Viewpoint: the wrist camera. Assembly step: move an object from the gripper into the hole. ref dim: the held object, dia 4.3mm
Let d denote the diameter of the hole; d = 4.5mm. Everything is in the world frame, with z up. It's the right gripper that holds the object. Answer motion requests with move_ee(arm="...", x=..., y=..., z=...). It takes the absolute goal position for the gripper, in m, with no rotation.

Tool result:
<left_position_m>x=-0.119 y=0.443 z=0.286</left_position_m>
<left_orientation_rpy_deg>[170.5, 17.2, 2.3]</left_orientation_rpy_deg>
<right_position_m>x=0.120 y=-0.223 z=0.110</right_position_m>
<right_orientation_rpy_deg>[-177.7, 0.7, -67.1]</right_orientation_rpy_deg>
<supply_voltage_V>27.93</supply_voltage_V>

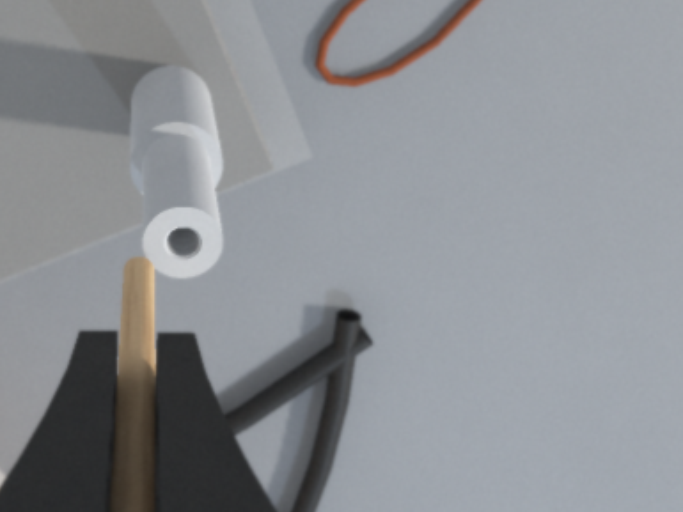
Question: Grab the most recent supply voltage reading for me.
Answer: 27.93 V

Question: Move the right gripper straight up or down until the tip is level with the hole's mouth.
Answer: move_ee(arm="right", x=0.120, y=-0.223, z=0.109)
